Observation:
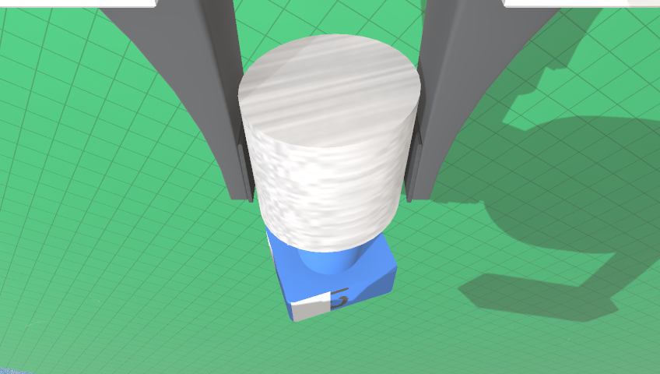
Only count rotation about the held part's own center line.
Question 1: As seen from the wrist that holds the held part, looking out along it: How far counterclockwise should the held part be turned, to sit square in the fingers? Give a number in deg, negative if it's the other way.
-18
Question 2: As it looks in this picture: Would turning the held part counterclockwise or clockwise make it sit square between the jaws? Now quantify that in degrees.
Clockwise, 18 deg
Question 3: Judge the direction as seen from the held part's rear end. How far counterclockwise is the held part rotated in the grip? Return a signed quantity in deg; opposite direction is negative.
+18
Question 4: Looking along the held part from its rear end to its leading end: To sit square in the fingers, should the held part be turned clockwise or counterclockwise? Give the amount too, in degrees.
Clockwise, 18 deg
